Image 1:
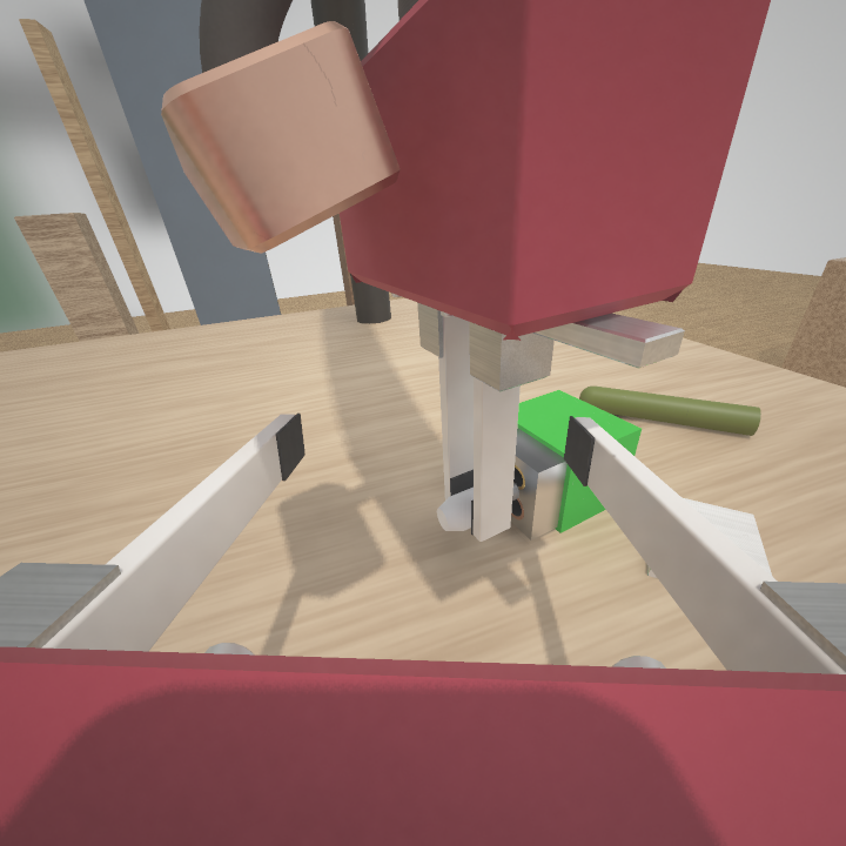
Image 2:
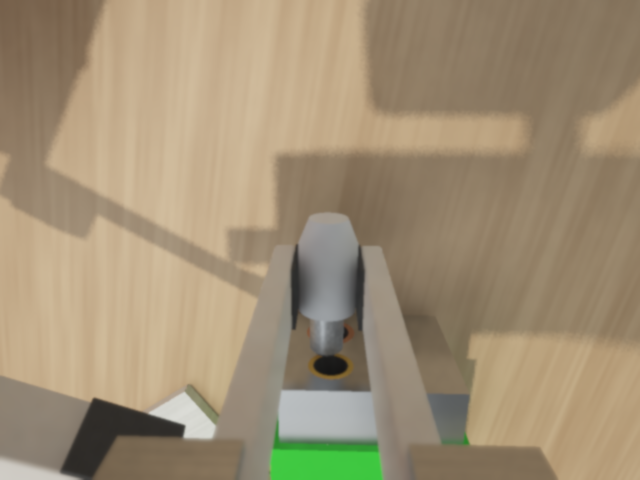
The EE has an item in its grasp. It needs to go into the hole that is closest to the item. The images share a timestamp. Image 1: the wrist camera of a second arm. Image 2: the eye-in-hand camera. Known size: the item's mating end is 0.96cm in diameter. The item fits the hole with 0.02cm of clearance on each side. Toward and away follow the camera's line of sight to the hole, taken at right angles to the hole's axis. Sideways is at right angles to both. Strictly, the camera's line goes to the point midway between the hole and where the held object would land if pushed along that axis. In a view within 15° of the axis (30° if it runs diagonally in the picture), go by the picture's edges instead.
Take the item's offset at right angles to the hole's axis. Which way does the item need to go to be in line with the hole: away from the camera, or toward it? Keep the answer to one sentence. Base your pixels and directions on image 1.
It needs to go toward the camera.

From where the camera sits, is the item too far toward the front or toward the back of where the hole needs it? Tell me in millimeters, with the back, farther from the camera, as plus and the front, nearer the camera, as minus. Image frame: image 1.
+3.3 mm

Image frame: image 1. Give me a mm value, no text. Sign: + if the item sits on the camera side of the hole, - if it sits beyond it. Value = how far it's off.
-3.3

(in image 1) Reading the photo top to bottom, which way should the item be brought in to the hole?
Toward the top

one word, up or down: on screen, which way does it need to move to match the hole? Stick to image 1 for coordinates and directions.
up
